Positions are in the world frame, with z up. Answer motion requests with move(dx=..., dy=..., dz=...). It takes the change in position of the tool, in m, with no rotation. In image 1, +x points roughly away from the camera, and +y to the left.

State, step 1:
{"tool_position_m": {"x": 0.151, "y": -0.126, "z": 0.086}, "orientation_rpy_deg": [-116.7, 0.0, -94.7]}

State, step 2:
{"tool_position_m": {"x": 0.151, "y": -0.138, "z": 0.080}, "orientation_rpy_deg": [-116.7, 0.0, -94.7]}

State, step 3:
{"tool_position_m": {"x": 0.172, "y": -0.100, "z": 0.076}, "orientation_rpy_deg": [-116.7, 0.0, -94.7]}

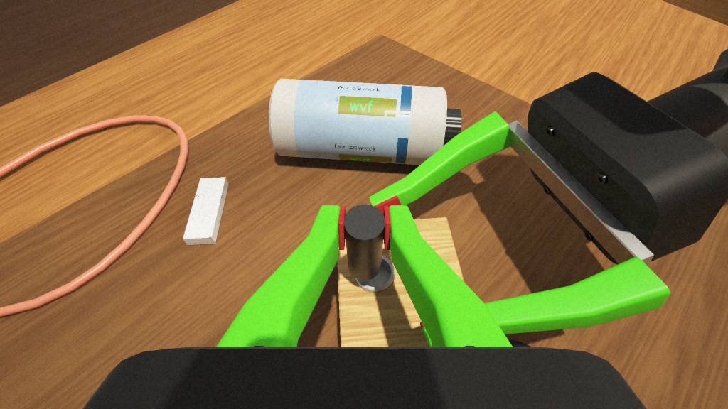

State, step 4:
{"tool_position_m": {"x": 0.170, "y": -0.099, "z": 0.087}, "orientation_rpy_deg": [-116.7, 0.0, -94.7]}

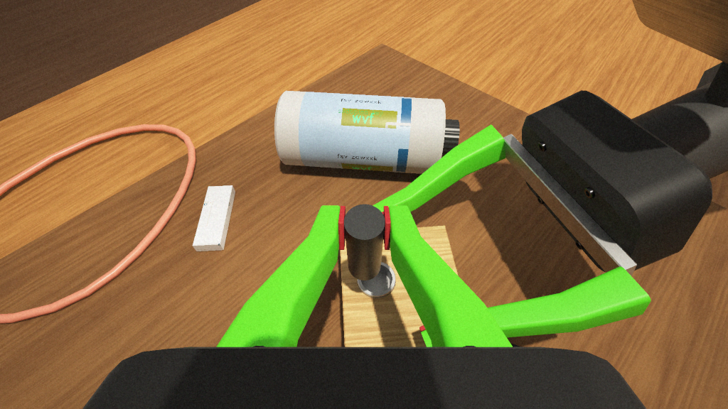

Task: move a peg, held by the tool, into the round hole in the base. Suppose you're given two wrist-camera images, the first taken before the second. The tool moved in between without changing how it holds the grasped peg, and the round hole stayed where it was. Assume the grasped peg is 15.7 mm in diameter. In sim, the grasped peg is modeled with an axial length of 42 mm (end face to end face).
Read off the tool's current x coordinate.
0.170

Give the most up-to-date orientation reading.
[-116.7, 0.0, -94.7]

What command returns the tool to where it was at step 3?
move(dx=0.002, dy=-0.001, dz=-0.011)
